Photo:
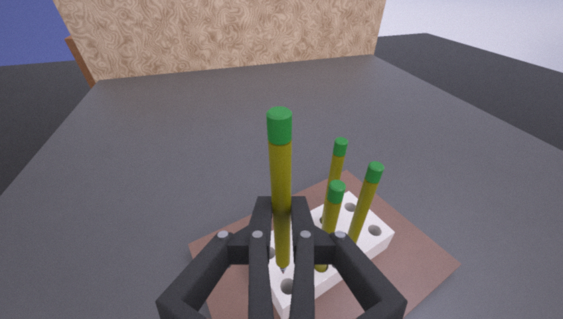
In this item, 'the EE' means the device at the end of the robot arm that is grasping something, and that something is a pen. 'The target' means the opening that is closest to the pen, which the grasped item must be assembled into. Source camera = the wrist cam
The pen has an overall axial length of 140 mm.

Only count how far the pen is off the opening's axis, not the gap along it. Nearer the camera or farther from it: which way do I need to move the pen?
Farther from it.

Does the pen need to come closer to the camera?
No.

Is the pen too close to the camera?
Yes.

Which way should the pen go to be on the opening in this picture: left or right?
right
